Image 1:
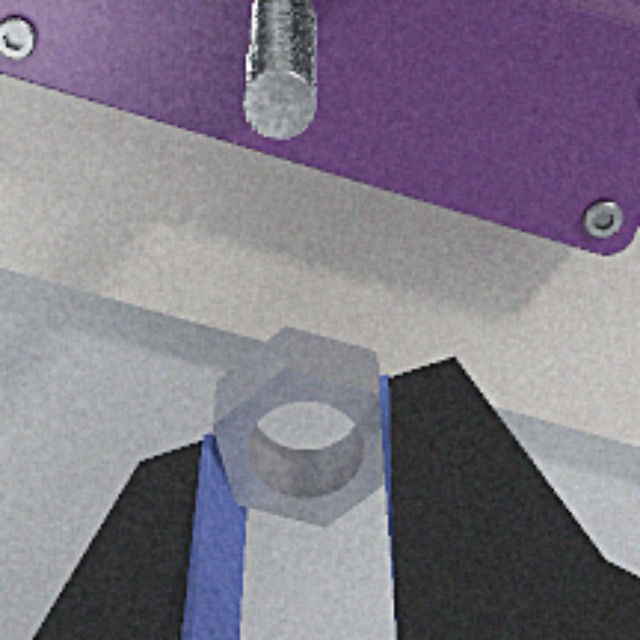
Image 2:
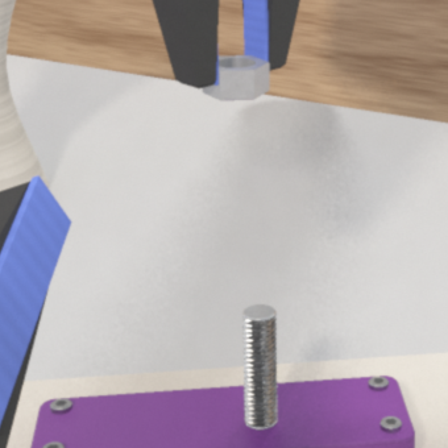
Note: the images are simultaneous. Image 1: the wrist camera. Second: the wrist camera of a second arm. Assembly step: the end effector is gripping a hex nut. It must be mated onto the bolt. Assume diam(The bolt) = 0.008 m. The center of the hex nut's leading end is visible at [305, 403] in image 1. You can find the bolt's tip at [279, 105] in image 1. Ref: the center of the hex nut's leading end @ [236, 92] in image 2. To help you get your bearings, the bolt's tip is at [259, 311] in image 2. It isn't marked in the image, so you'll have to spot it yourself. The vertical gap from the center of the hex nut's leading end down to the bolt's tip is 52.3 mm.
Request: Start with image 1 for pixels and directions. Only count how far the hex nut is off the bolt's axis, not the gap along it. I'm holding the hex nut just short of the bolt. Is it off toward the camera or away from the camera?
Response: It's off away from the camera.
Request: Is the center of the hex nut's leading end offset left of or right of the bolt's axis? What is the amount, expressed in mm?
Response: 3.1 mm right
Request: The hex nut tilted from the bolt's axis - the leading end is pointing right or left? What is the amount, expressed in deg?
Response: 0 degrees
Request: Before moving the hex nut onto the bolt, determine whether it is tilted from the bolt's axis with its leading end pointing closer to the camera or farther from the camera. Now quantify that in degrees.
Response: 0 degrees
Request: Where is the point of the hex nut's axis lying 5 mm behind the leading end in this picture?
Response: [305, 438]
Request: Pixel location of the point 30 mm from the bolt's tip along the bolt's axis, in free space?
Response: [274, 228]
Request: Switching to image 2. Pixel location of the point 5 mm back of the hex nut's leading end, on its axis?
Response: [235, 70]
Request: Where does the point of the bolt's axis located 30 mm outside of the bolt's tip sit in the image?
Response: [257, 191]
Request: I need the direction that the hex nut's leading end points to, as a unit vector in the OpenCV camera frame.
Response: [-0.02, 0.96, 0.29]
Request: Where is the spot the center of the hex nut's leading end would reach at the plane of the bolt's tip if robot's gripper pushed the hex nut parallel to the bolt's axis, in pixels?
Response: [240, 305]
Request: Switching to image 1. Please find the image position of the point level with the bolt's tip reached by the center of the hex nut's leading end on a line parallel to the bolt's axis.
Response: [307, 146]
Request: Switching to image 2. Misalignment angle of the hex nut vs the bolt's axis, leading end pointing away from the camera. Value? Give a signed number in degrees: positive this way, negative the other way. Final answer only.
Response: 0
